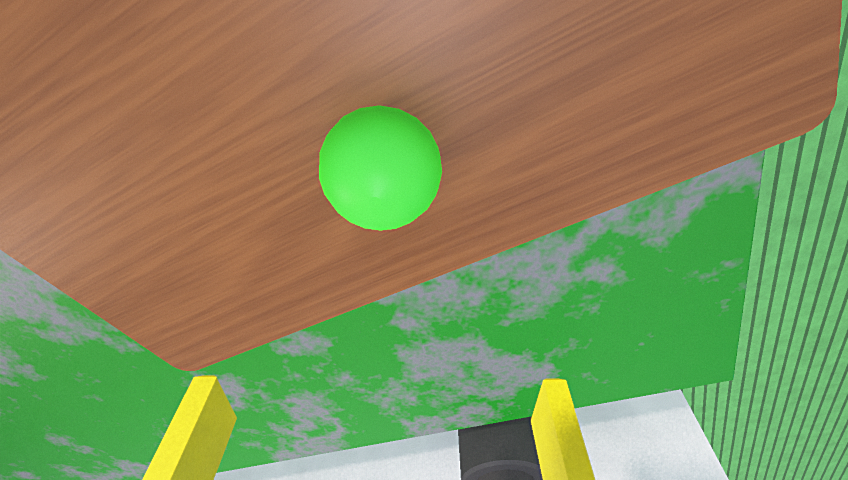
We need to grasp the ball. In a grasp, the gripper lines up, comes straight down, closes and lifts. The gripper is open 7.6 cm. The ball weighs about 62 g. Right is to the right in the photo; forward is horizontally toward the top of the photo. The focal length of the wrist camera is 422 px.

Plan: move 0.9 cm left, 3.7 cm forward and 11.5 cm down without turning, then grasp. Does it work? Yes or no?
No

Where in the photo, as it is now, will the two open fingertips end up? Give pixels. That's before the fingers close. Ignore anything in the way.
(285, 90) and (470, 92)

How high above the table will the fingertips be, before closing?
3.6 cm

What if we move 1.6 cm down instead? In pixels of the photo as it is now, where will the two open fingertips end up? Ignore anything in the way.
(250, 343) and (524, 345)

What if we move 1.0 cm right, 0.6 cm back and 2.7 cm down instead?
(299, 324) and (545, 327)

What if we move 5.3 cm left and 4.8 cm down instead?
(127, 265) and (351, 267)

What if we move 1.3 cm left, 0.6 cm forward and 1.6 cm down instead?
(196, 328) and (479, 330)

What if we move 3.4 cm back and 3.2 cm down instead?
(289, 366) and (501, 368)

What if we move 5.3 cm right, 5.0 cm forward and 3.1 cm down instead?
(446, 152) and (773, 155)
